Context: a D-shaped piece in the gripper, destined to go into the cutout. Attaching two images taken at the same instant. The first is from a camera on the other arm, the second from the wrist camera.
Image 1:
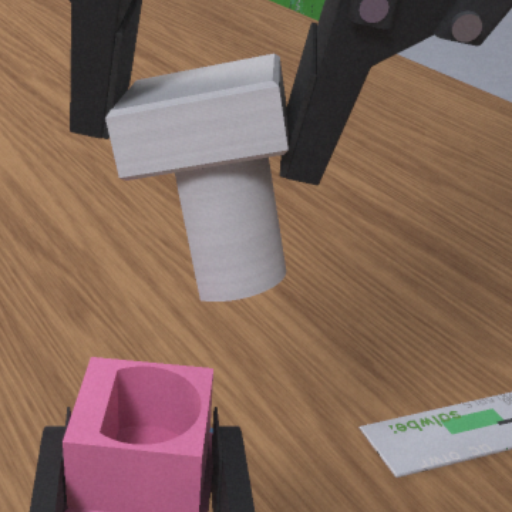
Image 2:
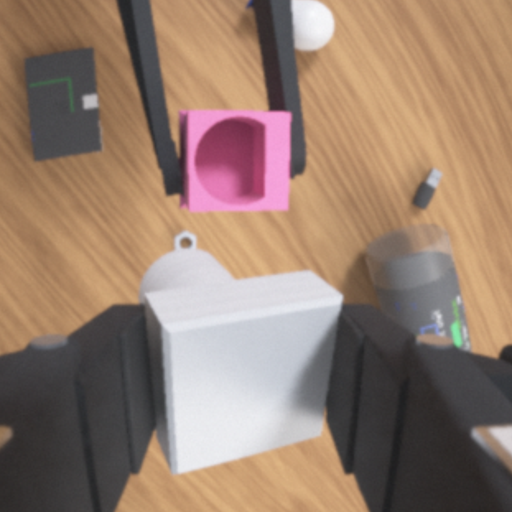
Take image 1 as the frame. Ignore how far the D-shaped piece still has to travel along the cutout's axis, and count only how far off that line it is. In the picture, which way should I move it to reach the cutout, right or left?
left
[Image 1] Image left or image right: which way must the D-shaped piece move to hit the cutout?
Image left
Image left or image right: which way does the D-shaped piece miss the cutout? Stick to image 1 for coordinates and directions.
Image right
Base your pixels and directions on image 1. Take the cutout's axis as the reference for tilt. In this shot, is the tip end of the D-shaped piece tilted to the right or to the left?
It's tilted to the right.
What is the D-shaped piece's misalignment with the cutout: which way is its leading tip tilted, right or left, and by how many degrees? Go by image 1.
Right, 13 degrees
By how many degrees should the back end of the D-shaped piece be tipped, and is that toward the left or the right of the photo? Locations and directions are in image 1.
13°, toward the right.
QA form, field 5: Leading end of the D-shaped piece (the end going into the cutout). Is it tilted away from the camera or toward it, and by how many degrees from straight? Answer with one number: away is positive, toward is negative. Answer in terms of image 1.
-10°
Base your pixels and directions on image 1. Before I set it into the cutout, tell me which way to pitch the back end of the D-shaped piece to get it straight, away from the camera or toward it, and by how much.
Toward the camera by 10°
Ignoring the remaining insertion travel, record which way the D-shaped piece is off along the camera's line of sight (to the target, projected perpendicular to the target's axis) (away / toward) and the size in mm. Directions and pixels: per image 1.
Away, 29.8 mm
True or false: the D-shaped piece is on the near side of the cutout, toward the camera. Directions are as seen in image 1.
False
